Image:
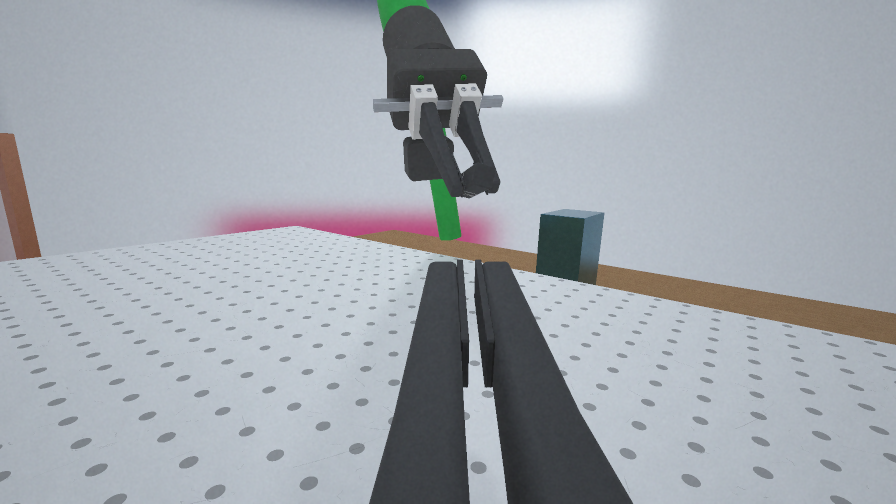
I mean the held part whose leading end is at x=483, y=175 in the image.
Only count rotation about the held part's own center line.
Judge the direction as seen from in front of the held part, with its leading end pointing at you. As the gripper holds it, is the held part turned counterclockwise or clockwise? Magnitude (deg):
clockwise, 19°
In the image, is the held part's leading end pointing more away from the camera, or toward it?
toward
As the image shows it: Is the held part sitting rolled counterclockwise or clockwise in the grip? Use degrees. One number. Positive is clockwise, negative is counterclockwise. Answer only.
19
